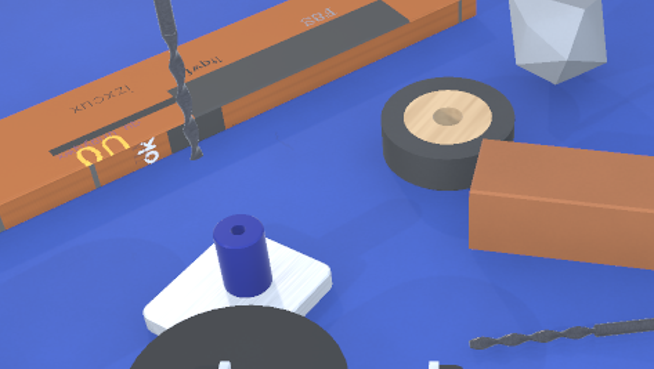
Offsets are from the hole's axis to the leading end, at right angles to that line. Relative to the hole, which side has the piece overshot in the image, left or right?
Left
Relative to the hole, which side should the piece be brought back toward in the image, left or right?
Right
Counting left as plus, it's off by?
5 mm
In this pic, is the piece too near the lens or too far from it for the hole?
Too near
